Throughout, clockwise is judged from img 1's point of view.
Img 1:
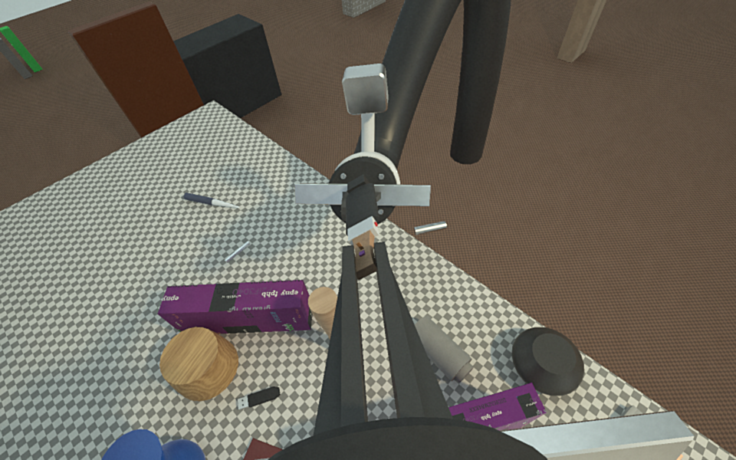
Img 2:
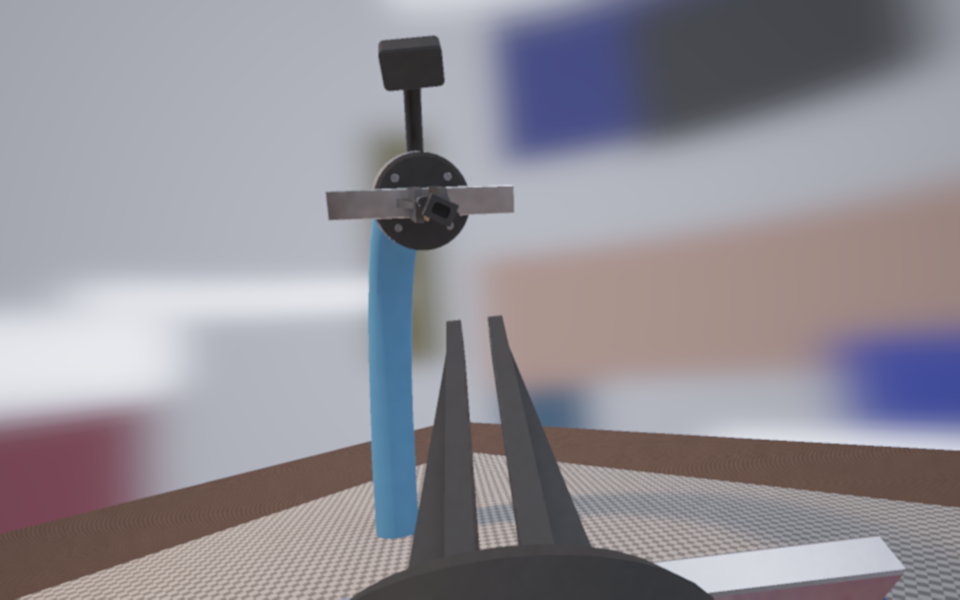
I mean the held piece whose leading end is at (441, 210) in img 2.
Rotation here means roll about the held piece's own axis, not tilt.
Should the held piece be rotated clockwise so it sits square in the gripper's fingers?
yes
